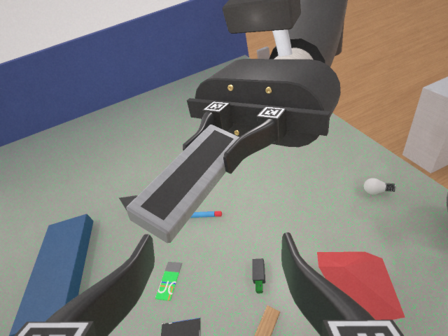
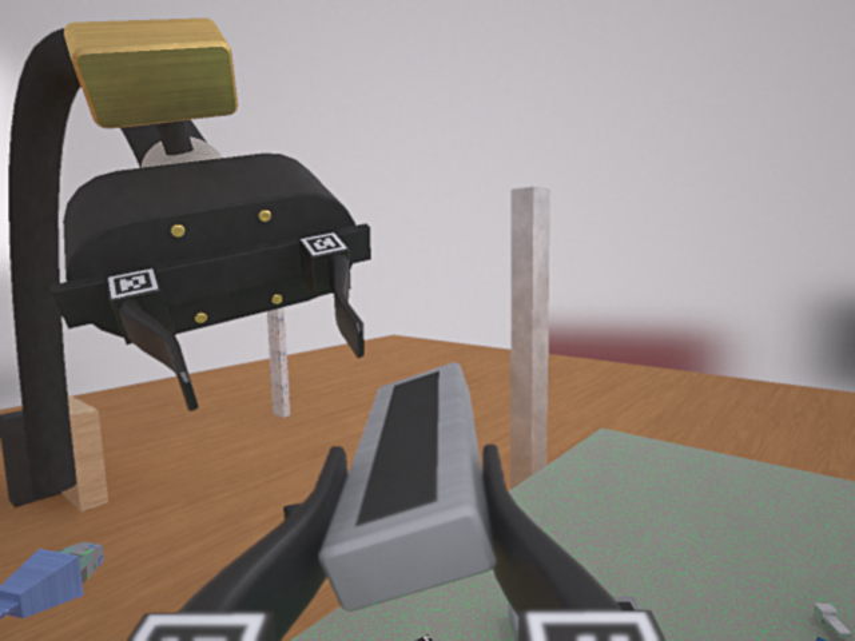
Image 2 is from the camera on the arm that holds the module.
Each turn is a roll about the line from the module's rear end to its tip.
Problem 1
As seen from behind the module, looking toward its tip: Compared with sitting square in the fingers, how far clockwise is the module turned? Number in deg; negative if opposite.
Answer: -18
